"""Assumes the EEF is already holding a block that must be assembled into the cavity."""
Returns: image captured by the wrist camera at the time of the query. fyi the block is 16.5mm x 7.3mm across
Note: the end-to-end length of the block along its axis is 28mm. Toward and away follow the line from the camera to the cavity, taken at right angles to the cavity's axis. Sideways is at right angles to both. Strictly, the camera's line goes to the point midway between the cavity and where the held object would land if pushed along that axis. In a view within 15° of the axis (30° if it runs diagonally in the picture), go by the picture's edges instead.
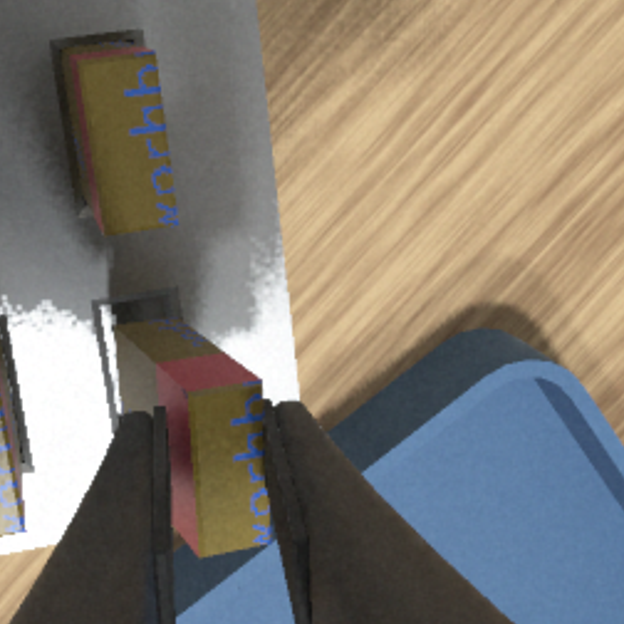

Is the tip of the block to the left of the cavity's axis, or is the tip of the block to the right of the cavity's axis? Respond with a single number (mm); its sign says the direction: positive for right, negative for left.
-0.4

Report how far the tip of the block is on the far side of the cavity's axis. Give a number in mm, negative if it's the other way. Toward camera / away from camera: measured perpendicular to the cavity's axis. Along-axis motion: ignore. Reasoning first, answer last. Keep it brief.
Leading end at (149, 390), cavity at (146, 373)
Gap along the axis ≈ 3.6 mm
Pushed straight in, it lands at (145, 381)
Its miss has a component of 6.9 px to the far side
Scale that way ≈ 8.18 px/mm
Offset = 6.9 / 8.18 = 0.8 mm
Final answer: 0.8

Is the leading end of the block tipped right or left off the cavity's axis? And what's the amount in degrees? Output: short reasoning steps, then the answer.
Leading end at (149, 390)
20 mm back along its center line: (205, 445)
If it were straight, that would be at (175, 451)
The difference has a component of 30.3 px right
At about 10.2 px/mm, that's 30.3 / 10.2 = 3.0 mm
Its back end leans asin(3.0 / 20) = 9° that way, so its leading end points left
Final answer: Left, 9°

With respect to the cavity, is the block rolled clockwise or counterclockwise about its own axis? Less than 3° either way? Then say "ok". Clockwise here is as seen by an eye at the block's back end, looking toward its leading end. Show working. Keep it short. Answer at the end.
Across its leading end, its midline runs from (122, 394) to (176, 386)
Matched to the cavity, that would run from (122, 396) to (176, 384)
So it's rolled about 4° clockwise
Final answer: Clockwise

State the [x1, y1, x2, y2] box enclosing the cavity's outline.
[101, 296, 190, 447]

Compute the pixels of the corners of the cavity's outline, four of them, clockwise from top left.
(101, 307), (170, 296), (190, 435), (123, 447)

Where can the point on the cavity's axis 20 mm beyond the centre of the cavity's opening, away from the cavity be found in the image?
(171, 430)

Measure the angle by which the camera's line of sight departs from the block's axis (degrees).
23°

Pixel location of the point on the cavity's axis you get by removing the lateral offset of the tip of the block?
(150, 382)
